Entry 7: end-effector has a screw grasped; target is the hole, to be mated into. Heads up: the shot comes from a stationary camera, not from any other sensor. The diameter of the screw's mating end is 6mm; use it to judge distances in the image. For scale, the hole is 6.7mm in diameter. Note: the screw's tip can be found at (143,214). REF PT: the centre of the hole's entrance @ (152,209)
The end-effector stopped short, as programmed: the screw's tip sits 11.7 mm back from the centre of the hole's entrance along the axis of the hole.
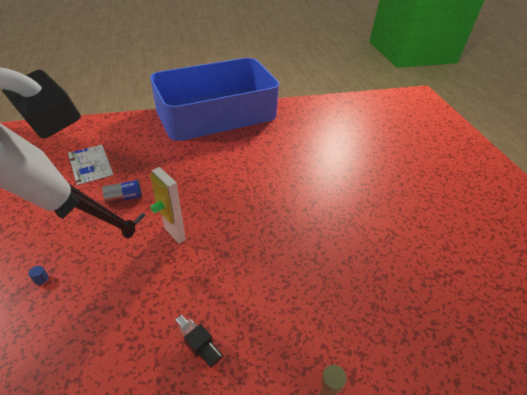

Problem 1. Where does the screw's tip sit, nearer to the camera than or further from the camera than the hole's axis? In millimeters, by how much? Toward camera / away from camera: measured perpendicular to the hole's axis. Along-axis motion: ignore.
Unclear from this view: probably between 9.0 mm nearer and 9.0 mm further. A closer look or another angle would help.
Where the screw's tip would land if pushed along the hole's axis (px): (152,209)
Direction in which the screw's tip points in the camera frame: [0.46, -0.62, 0.63]

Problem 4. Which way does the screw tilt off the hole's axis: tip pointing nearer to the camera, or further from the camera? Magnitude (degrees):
Hard to tell from this view: probably between 5.0° further and 36.0° further. I'd look again from closer, or from another side.
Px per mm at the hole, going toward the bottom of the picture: 0.8
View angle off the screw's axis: 64.3°

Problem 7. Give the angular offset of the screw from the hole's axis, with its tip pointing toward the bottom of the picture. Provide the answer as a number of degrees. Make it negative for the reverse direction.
-15.1

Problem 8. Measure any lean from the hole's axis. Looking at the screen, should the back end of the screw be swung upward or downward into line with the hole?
upward
